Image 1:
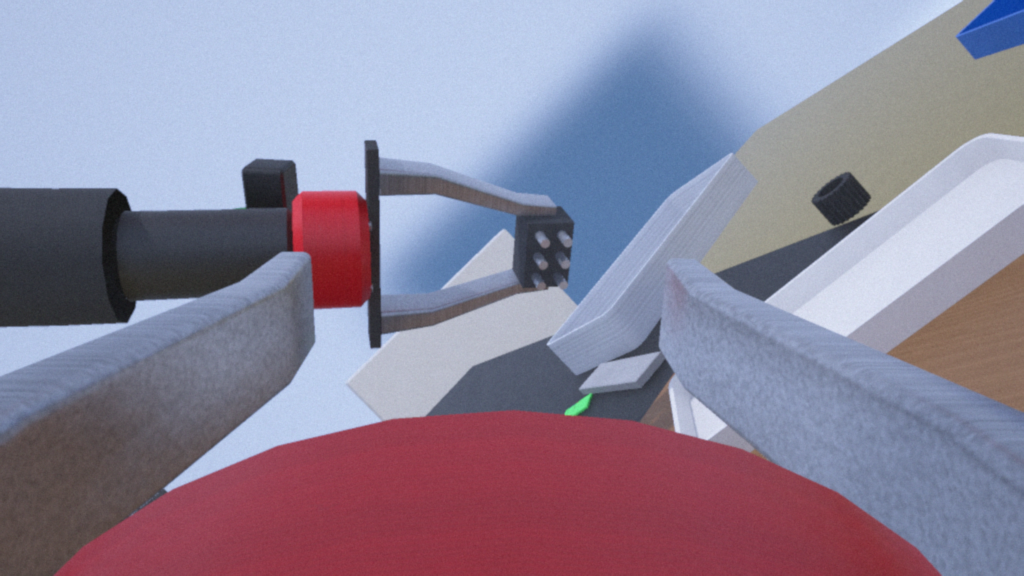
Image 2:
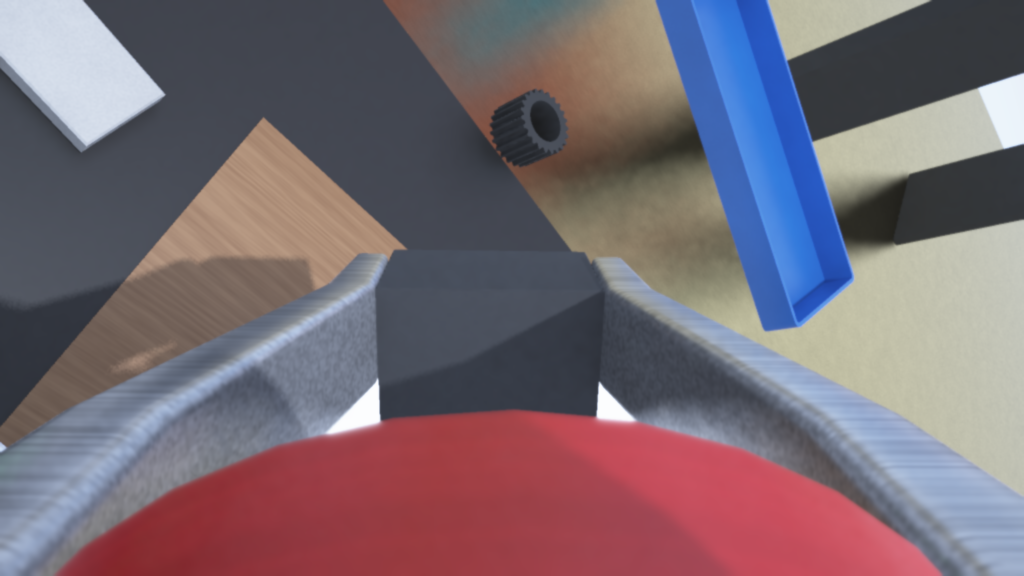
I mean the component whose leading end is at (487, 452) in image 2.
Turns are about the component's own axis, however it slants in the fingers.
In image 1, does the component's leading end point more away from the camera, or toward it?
toward

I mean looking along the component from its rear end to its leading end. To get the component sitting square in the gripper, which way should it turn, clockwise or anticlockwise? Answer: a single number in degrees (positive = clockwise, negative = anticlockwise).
0.0

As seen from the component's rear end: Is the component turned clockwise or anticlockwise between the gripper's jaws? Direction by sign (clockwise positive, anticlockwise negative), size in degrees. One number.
0.0
